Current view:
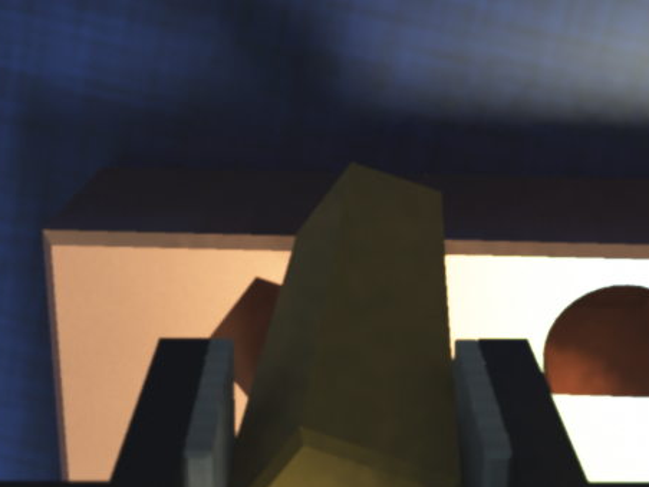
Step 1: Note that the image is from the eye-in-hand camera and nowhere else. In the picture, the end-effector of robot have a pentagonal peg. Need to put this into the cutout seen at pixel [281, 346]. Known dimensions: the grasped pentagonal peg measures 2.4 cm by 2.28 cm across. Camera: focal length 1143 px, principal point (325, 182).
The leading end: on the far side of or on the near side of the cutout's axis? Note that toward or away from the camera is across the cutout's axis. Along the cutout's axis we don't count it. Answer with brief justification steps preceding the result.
Leading end at (375, 232), cutout at (281, 346)
Gap along the axis ≈ 0.2 mm
Pushed straight in, it lands at (375, 232)
Its miss has a component of 129.8 px to the near side
Scale that way ≈ 5.66 px/mm
Offset = 129.8 / 5.66 = 22.9 mm
Final answer: Near side
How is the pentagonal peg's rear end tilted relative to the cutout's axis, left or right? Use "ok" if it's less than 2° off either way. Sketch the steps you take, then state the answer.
Leading end at (375, 232)
50 mm back along its center line: (361, 373)
If it were straight, that would be at (361, 373)
The difference has a component of 0.3 px right
At about 8.44 px/mm, that's 0.3 / 8.44 = 0.0 mm
Its rear end leans asin(0.0 / 50) = 0° that way
Final answer: ok
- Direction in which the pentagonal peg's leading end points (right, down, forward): [0.08, -0.29, 0.95]
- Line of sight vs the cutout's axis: 26°
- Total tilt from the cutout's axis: 0°
